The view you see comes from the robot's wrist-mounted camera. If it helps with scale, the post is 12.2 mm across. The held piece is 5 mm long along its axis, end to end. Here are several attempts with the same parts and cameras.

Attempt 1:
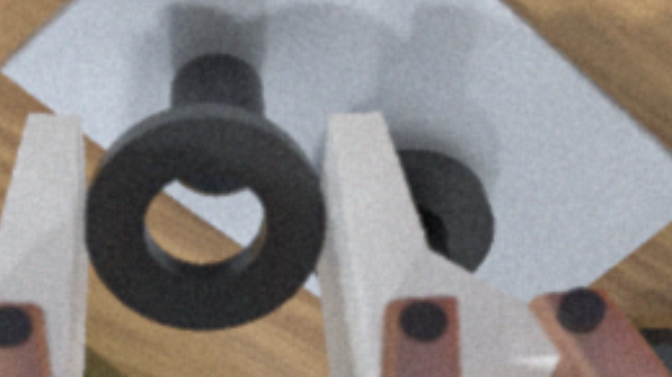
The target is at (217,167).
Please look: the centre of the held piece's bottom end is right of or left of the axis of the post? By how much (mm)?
left, 1.6 mm
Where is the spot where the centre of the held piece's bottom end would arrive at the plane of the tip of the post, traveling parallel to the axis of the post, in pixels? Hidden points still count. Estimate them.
(204,166)

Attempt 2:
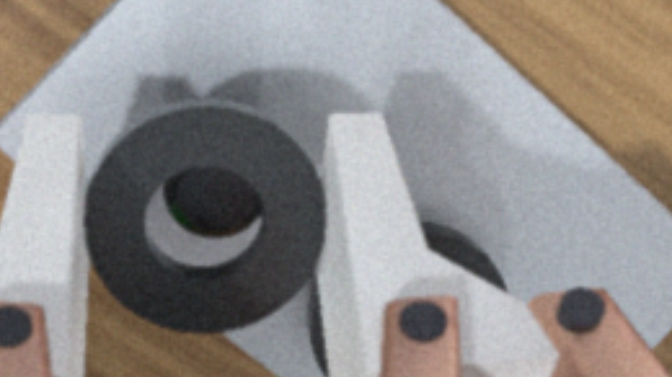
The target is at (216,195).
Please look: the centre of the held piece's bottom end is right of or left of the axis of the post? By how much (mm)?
left, 1.7 mm
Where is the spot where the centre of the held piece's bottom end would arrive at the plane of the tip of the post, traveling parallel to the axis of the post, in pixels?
(203,208)

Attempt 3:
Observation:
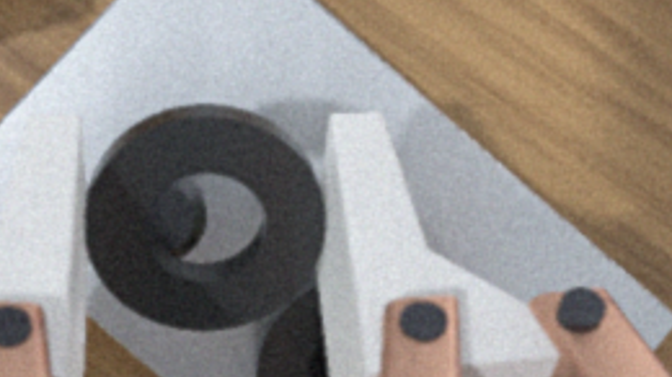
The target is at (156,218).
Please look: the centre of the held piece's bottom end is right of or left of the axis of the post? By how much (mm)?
right, 5.4 mm
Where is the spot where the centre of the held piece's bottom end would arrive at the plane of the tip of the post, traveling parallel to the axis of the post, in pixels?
(202,203)

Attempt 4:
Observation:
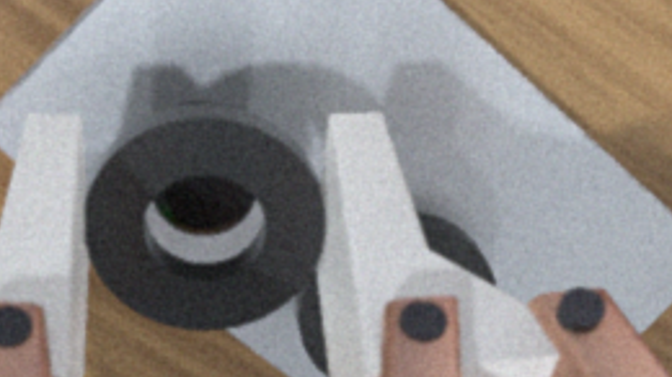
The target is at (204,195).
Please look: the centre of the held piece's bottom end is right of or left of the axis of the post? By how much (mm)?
left, 0.2 mm
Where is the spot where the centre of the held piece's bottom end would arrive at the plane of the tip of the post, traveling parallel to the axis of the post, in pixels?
(204,209)

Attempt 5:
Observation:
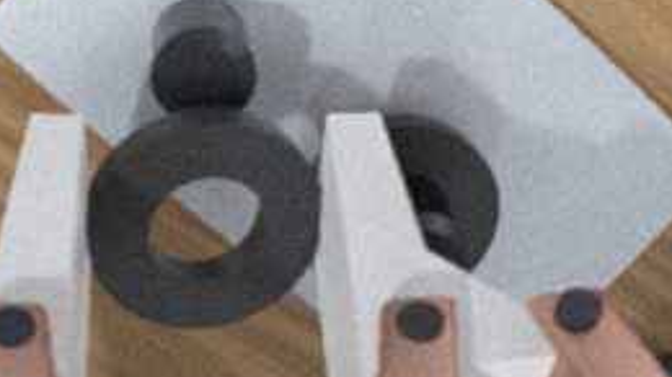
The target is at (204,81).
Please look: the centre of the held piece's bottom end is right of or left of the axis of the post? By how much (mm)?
left, 1.8 mm
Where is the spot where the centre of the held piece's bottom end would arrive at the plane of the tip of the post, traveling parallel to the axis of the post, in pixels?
(199,200)

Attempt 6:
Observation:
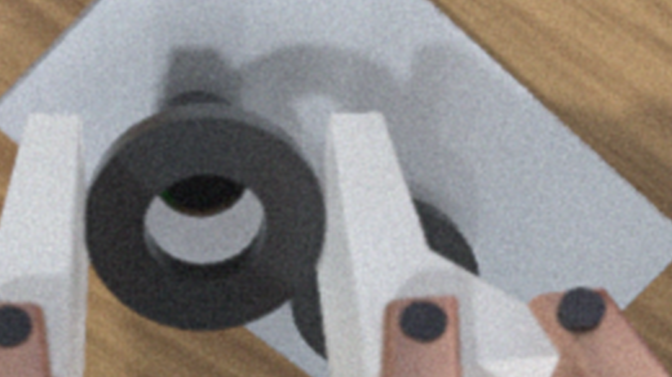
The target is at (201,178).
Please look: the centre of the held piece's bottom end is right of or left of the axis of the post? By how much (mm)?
0.0 mm
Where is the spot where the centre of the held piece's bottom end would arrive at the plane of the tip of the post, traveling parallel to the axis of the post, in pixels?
(201,178)

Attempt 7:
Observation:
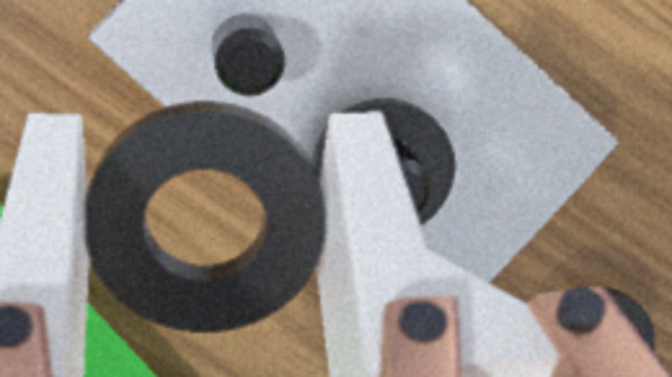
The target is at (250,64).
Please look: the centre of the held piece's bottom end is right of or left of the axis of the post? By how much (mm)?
left, 10.3 mm
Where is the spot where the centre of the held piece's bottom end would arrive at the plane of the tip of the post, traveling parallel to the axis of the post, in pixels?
(190,79)

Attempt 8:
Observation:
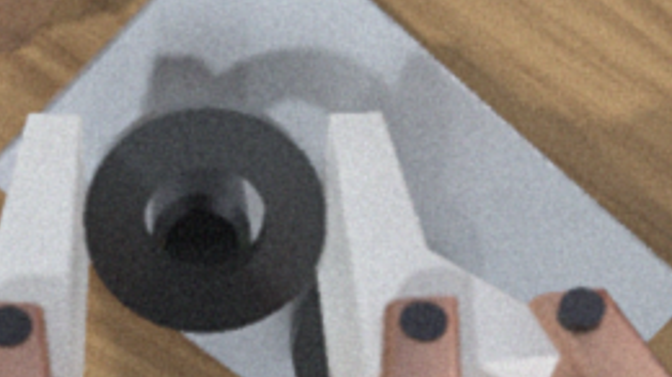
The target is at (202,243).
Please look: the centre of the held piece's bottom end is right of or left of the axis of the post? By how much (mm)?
right, 0.6 mm
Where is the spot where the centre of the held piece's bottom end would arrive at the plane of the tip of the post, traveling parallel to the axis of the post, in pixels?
(202,191)
